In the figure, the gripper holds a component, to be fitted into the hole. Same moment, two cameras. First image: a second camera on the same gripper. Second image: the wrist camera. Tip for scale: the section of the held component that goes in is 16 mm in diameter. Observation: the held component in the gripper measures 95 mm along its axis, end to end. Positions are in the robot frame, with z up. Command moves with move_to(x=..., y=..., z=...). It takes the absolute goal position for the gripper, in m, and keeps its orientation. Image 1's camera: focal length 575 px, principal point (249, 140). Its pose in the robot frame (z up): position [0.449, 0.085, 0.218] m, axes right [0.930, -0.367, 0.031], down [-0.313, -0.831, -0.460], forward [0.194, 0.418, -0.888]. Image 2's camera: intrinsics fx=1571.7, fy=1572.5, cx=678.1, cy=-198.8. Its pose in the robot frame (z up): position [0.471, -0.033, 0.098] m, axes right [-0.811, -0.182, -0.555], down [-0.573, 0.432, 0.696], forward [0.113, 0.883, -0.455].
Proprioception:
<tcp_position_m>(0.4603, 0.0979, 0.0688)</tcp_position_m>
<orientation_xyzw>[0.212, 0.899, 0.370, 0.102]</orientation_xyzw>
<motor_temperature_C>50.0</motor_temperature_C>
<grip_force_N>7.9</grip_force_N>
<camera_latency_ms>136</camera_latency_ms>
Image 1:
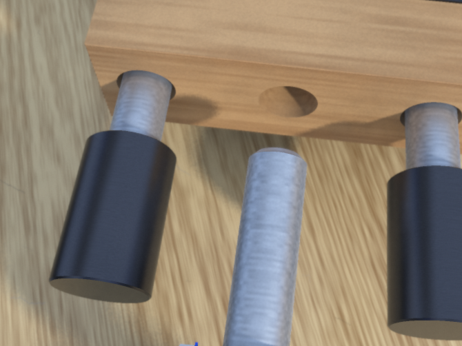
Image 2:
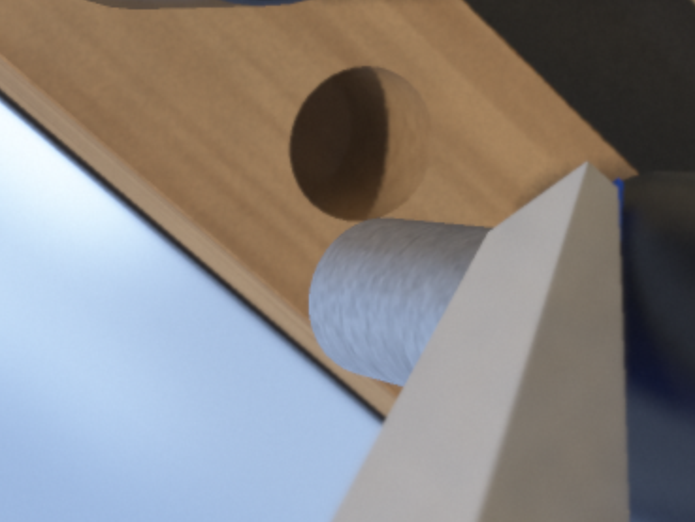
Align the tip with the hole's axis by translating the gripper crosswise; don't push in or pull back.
move_to(x=0.4620, y=0.0970, z=0.0523)
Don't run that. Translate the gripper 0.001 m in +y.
move_to(x=0.4603, y=0.0989, z=0.0688)
